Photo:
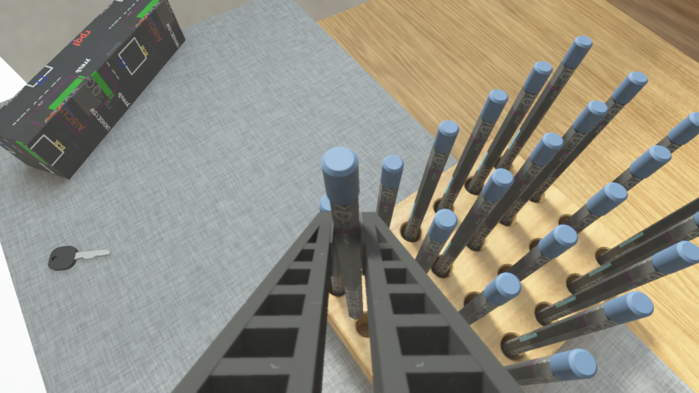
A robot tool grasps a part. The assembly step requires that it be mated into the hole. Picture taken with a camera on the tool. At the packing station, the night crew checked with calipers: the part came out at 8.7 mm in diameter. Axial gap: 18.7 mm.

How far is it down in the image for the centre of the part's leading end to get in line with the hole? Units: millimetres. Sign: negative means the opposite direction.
-0.7
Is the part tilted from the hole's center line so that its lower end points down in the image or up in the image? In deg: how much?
3° down
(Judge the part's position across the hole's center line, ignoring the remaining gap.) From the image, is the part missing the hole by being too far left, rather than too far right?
Yes
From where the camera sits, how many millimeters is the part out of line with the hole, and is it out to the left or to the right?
7.1 mm, to the left
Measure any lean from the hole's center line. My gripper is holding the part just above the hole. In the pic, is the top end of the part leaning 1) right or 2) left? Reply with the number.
2
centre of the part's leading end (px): (356, 320)
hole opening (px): (367, 324)
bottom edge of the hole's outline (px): (367, 337)
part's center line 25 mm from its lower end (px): (355, 307)
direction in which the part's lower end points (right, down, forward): [0.03, 0.52, 0.85]
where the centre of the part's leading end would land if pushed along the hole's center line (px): (356, 326)
